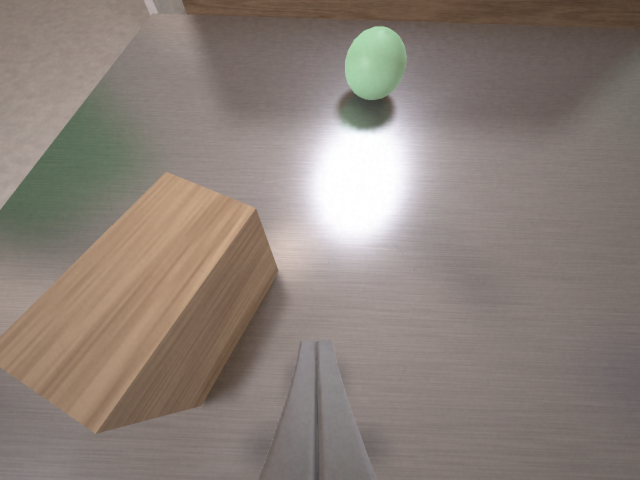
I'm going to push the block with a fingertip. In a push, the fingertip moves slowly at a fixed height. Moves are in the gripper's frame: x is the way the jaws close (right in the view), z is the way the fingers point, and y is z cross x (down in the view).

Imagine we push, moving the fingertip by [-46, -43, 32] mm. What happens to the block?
It slides, and turns counterclockwise by about 30° (seen from above).

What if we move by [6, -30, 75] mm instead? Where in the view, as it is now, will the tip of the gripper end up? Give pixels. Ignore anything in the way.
[324, 242]

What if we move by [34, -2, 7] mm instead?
[398, 334]

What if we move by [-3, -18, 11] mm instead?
[310, 294]

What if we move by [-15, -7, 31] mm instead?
[286, 303]

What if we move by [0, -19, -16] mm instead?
[316, 324]

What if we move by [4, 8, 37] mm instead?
[323, 324]
